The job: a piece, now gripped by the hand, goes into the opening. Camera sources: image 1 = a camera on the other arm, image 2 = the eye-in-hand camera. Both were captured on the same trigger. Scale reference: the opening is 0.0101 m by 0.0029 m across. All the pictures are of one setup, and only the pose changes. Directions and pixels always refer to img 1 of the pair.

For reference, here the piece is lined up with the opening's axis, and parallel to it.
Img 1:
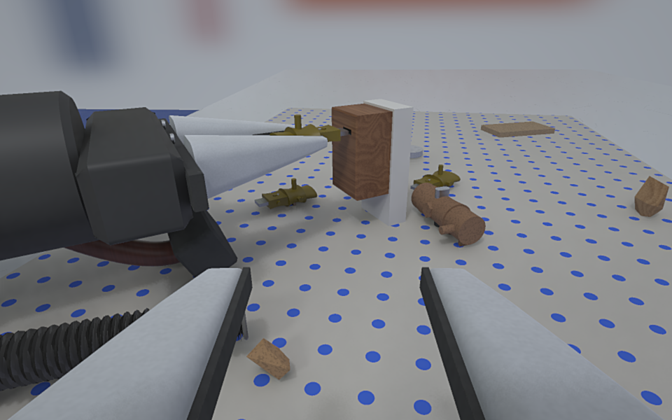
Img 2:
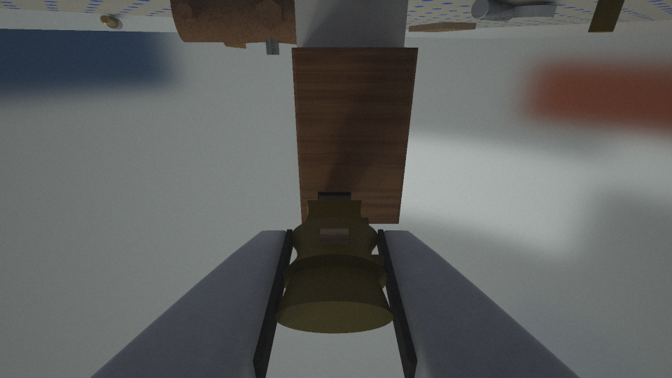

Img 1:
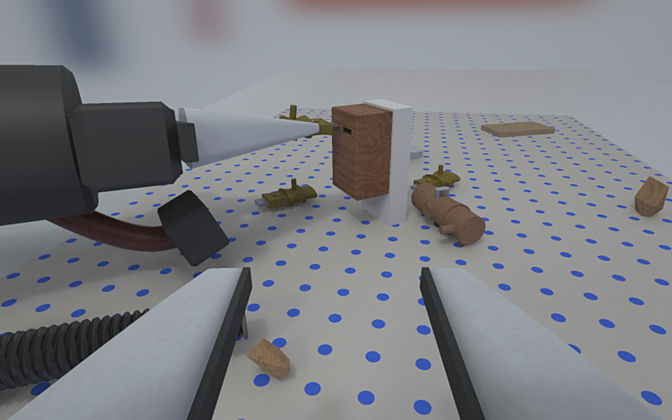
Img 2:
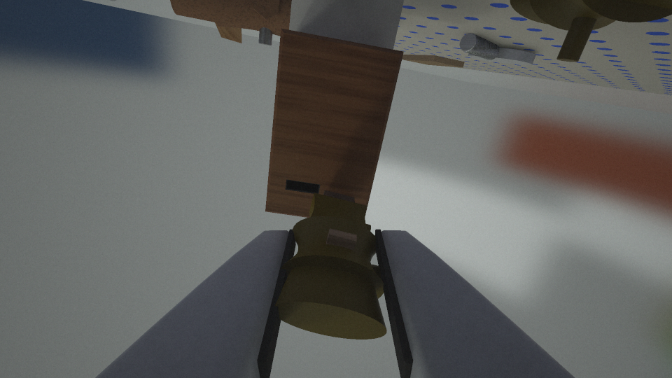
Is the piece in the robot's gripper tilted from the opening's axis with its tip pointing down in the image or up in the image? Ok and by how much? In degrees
down, 5°
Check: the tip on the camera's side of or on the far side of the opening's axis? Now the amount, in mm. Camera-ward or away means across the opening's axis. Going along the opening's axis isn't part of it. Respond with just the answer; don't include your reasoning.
far side, 11.0 mm

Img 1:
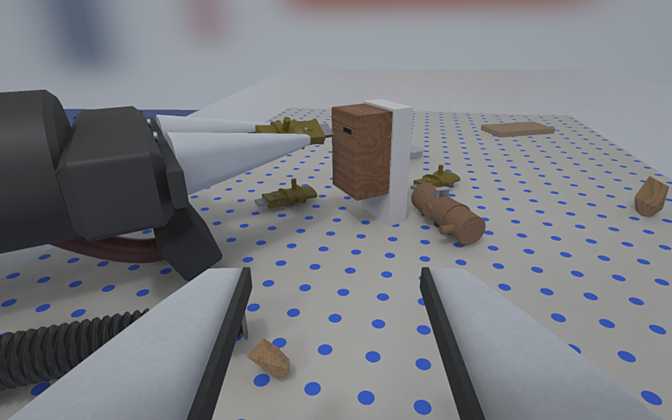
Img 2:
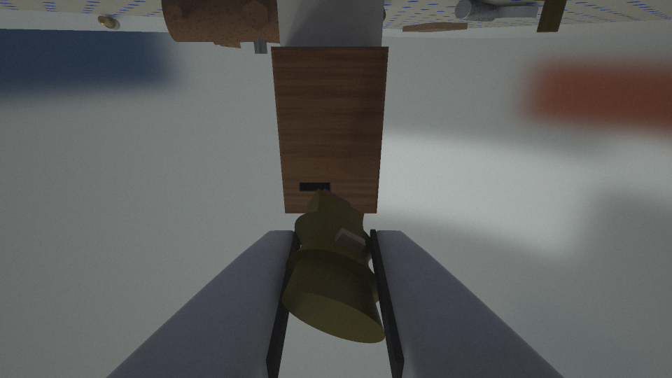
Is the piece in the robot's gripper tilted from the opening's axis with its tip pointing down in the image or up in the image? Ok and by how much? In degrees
down, 1°
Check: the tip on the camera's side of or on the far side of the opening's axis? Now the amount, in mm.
far side, 6.7 mm

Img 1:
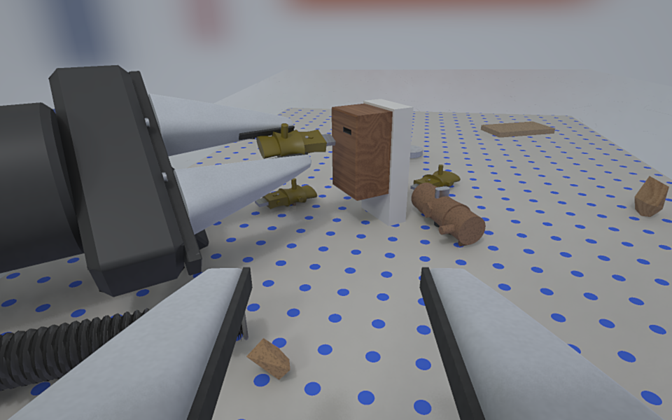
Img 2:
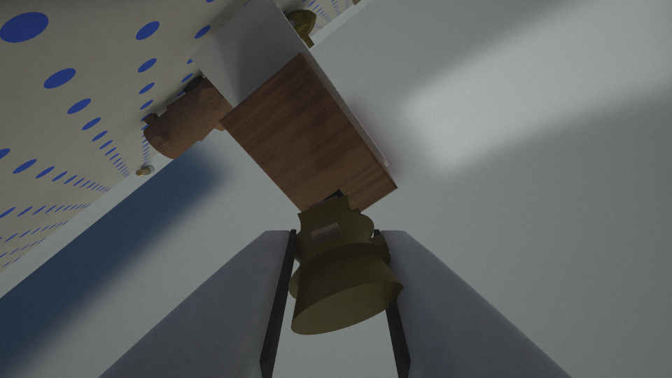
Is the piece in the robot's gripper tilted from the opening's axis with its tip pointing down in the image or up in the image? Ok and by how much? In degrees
down, 2°
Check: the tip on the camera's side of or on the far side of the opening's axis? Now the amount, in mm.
far side, 1.9 mm
